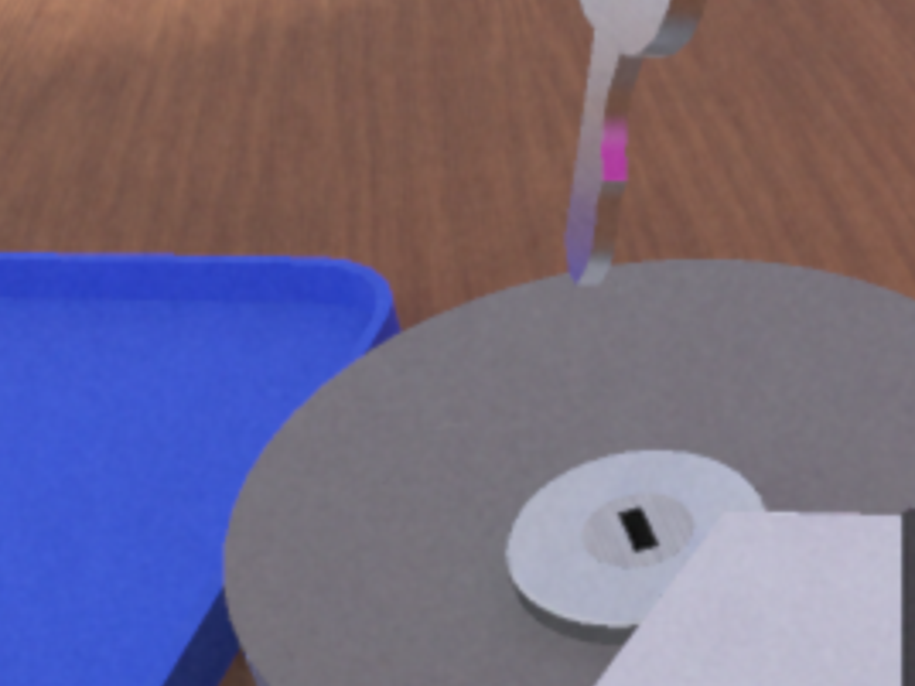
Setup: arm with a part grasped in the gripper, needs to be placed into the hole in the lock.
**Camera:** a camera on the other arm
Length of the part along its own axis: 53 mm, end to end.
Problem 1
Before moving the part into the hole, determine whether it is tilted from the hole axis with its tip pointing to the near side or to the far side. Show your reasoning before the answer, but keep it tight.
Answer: If it were straight, the part would be seen about 60° from end-on
It's seen about 63° from end-on
Its top leans 63 - 60 = 3° to the far side, so its tip points to the near side
Final answer: near side

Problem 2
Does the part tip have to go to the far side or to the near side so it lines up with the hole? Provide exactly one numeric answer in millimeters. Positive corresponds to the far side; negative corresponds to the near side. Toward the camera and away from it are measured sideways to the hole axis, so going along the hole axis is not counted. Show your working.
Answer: Tip at [584, 279], hole at [638, 529]
Gap along the axis ≈ 33.4 mm
Pushed straight in, it lands at [622, 513]
Its miss has a component of 18.6 px to the far side
Scale that way ≈ 5.29 px/mm
Offset = 18.6 / 5.29 = 3.5 mm
Final answer: -3.5

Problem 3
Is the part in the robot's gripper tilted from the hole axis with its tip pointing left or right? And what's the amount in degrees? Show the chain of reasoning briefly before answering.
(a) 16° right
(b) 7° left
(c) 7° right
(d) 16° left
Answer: Tip at [584, 279]
20 mm back along its center line: [611, 105]
If it were straight, that would be at [556, 108]
The difference has a component of 54.6 px right
At about 10.02 px/mm, that's 54.6 / 10.02 = 5.4 mm
Its top leans asin(5.4 / 20) = 16° that way, so its tip points left
Final answer: d

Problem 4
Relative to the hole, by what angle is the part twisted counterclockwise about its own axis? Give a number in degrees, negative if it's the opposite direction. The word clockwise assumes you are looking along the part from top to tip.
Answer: 6

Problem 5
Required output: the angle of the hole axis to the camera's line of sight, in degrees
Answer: 50

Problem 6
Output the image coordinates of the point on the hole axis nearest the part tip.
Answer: [601, 294]
